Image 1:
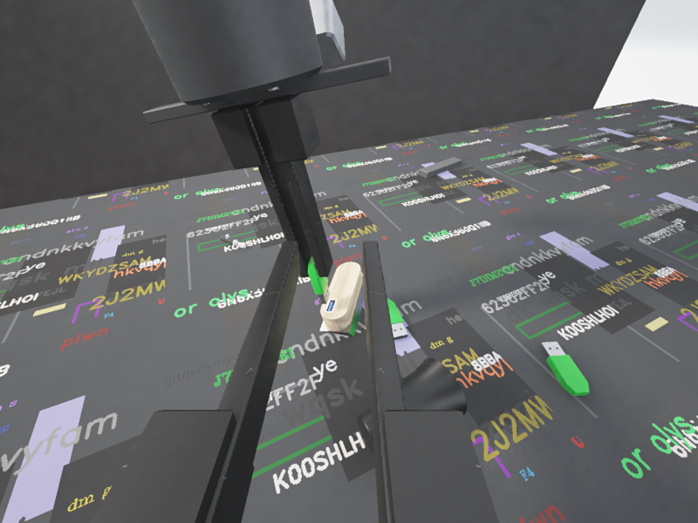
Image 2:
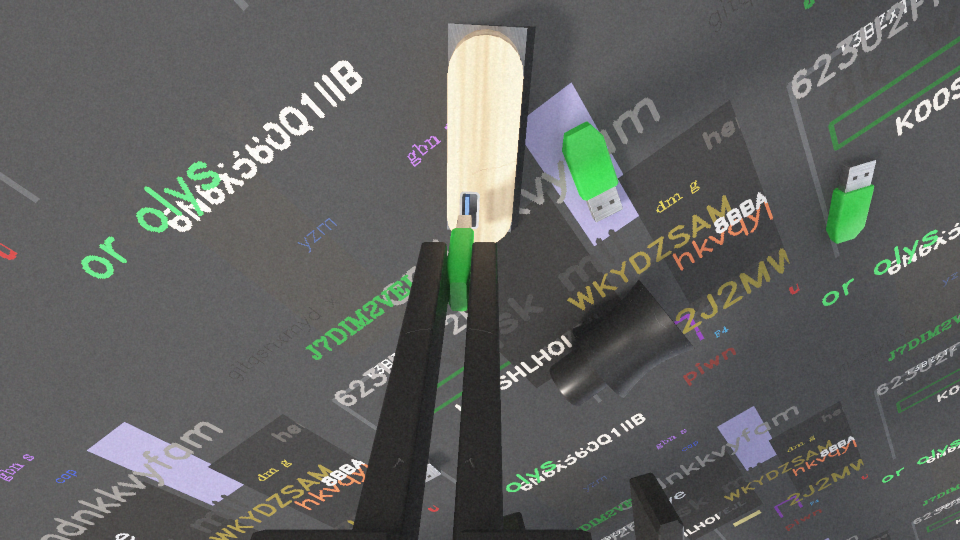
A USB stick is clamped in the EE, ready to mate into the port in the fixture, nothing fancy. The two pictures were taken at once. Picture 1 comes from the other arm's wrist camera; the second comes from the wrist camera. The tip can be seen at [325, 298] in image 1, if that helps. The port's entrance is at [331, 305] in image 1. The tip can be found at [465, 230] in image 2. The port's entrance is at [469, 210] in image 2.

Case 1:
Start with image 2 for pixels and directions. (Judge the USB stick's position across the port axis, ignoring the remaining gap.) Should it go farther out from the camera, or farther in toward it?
Farther in toward the camera, 2.6 mm.

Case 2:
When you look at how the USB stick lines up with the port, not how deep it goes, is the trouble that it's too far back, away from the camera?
Yes

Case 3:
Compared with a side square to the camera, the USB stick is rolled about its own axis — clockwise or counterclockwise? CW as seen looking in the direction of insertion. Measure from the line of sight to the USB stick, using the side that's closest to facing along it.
Counterclockwise

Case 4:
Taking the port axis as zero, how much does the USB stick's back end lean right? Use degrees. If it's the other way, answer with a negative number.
0

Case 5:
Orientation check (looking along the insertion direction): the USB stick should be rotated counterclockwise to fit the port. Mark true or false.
False

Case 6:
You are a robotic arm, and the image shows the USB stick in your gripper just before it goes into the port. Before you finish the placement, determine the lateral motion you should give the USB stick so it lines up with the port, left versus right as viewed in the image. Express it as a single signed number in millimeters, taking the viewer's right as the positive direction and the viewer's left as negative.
+0.8 mm

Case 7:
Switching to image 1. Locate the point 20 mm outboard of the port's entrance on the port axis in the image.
[325, 288]

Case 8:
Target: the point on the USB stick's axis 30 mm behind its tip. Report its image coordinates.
[316, 269]

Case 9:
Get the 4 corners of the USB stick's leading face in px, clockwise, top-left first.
[325, 293], [330, 293], [326, 304], [321, 304]

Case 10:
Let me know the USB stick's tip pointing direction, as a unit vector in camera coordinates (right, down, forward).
[0.19, 0.78, 0.60]

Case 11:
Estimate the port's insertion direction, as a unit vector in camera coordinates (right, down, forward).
[0.19, 0.78, 0.60]

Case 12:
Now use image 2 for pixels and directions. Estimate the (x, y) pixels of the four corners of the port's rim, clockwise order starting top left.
[462, 193], [477, 194], [476, 227], [461, 226]

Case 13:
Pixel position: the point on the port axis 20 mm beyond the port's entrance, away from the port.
[467, 237]

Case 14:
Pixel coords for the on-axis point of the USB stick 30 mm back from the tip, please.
[460, 279]

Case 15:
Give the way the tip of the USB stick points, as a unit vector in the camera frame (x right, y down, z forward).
[0.00, -0.54, 0.84]

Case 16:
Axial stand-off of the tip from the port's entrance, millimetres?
10.6 mm

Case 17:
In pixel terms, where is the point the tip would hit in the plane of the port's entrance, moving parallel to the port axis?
[466, 217]

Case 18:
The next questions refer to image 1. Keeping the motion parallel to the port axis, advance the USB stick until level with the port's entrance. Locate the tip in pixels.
[329, 307]

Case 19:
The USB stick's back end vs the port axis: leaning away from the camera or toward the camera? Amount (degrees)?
0°

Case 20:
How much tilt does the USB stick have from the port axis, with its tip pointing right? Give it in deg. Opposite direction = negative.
0
